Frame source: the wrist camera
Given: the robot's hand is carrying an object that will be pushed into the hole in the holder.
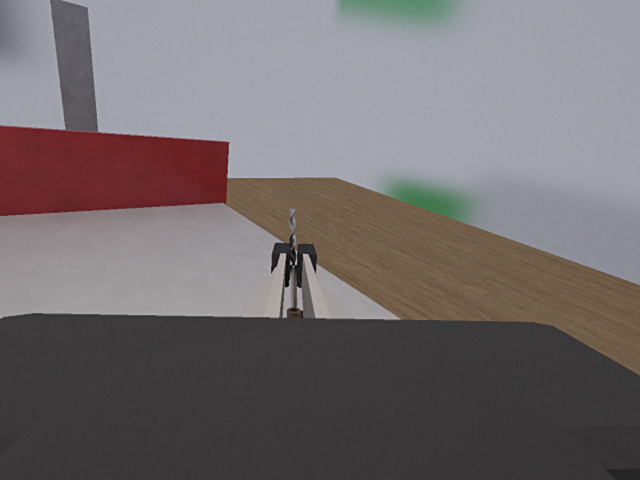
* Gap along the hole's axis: 0.26 cm
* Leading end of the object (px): (294, 306)
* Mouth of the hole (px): (293, 310)
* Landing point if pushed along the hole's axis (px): (293, 310)
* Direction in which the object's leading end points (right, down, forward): [0.00, 0.96, 0.27]
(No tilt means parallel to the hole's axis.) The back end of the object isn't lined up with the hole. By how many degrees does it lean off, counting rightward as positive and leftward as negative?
-3°
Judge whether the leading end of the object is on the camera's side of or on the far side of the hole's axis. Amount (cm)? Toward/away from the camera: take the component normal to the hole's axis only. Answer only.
Camera's side, 0.11 cm
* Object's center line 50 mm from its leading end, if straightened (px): (297, 220)
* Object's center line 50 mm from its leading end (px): (292, 220)
